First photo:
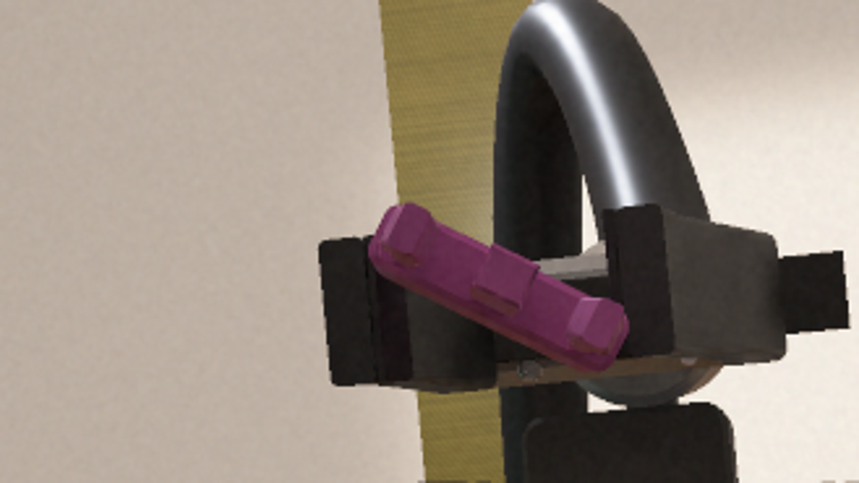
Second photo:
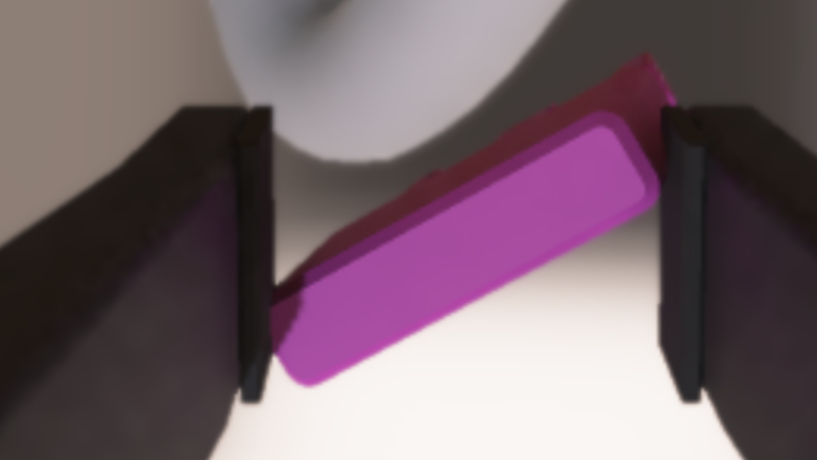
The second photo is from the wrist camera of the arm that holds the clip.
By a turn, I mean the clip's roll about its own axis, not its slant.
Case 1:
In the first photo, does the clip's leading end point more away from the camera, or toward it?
toward

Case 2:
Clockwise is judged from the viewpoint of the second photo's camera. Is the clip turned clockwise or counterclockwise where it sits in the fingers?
counterclockwise
